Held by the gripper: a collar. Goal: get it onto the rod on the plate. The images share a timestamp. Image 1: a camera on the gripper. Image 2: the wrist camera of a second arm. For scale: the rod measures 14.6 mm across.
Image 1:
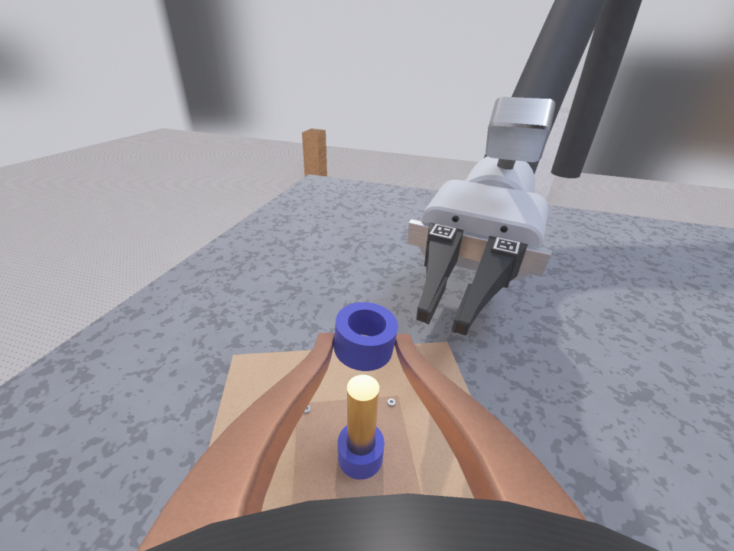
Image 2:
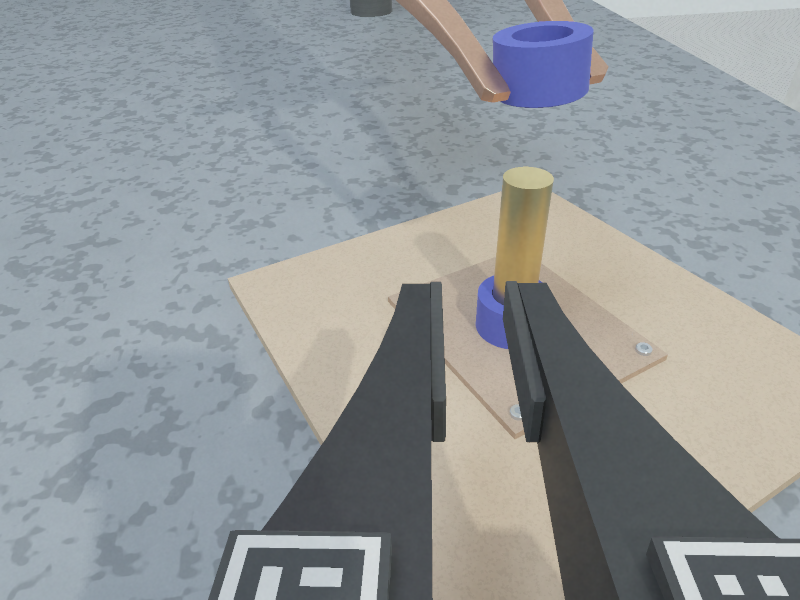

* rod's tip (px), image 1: [363, 387]
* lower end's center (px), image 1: [363, 348]
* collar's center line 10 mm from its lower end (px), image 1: [365, 330]
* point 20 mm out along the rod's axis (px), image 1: [364, 356]
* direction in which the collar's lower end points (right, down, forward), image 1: [-0.11, 0.80, 0.60]
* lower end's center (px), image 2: [540, 91]
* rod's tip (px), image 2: [528, 177]
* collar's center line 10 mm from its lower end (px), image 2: [541, 52]
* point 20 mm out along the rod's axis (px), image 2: [536, 110]
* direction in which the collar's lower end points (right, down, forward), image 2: [0.12, 0.79, 0.60]
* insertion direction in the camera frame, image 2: [0.03, 0.79, 0.62]
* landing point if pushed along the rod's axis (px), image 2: [530, 177]
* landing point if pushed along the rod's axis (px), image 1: [361, 387]
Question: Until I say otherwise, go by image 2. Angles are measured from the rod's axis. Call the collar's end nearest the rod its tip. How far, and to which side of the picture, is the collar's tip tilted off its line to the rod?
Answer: 5.1° to the right
